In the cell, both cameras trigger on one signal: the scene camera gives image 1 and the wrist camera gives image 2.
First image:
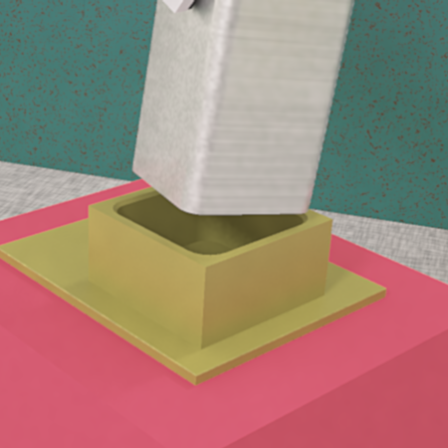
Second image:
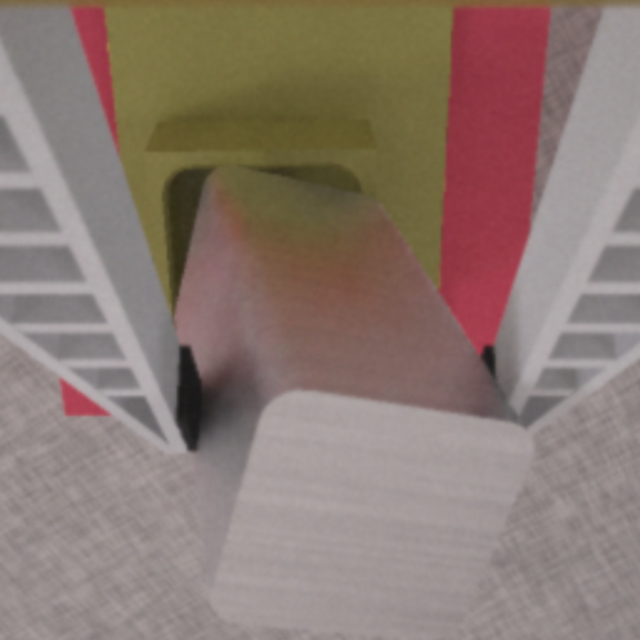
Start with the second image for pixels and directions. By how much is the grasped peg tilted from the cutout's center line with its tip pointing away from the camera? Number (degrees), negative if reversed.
0
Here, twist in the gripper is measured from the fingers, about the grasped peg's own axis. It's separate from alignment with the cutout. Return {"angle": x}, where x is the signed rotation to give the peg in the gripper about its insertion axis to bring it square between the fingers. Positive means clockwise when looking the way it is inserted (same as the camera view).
{"angle": -16}
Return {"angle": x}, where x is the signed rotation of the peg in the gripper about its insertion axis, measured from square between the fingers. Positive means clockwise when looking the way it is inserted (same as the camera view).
{"angle": 16}
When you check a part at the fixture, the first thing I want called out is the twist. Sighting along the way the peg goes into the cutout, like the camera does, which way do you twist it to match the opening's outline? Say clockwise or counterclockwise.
counterclockwise
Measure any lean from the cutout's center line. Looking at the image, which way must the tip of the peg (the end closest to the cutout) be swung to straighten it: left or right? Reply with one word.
right
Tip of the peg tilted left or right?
Left
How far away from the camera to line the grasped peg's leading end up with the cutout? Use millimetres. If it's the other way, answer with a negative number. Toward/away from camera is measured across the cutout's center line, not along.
+0.6
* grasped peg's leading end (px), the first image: (218, 188)
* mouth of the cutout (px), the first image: (209, 212)
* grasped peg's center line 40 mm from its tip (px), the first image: (246, 34)
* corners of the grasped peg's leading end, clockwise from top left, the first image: (126, 165), (244, 167), (315, 213), (187, 215)
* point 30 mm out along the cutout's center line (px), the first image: (215, 101)
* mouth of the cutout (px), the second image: (264, 259)
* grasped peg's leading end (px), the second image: (279, 267)
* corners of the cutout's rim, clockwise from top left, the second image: (164, 170), (357, 168), (355, 340), (179, 343)
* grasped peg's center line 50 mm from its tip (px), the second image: (322, 390)
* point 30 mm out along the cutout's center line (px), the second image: (261, 321)
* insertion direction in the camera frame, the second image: [-0.04, -0.50, 0.87]
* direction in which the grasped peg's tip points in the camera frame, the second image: [-0.18, -0.51, 0.84]
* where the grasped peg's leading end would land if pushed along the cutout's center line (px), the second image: (279, 257)
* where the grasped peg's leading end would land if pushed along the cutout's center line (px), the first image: (217, 208)
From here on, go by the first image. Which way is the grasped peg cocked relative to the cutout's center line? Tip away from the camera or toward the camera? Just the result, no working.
toward
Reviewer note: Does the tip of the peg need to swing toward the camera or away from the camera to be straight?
The tip needs to swing 5° away from the camera.
